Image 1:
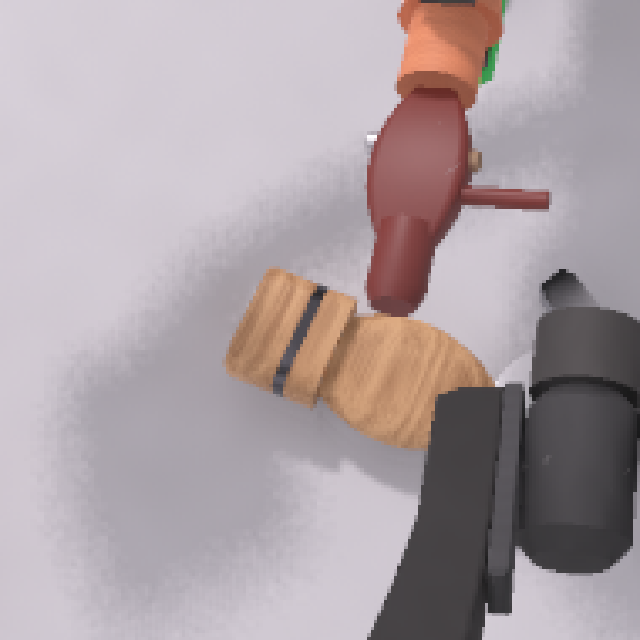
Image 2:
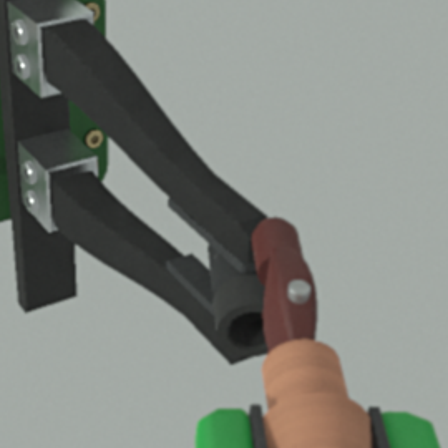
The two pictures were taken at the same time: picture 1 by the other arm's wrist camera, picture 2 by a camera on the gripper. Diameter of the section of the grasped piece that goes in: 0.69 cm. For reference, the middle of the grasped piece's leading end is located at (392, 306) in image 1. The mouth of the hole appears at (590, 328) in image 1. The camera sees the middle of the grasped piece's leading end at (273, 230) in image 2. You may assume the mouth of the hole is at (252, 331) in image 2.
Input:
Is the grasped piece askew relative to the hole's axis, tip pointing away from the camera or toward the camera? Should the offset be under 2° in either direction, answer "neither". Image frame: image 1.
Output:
neither
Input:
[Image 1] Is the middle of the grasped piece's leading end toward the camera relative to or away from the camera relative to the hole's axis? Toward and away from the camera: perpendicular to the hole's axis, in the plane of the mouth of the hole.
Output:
away
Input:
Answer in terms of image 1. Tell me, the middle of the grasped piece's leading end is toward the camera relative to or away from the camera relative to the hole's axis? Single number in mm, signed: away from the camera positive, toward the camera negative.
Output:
4.1
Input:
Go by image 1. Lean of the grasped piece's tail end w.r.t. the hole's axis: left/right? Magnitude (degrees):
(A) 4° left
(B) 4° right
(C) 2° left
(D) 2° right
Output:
D
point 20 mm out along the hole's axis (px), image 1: (604, 165)
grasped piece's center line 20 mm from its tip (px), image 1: (424, 148)
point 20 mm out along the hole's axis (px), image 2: (266, 424)
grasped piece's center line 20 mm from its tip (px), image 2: (292, 324)
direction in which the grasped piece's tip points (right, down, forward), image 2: [0.01, -0.61, 0.79]
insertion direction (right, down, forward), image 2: [0.02, -0.59, 0.81]
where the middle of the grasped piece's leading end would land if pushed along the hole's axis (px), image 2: (272, 223)
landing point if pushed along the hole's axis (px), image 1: (389, 322)
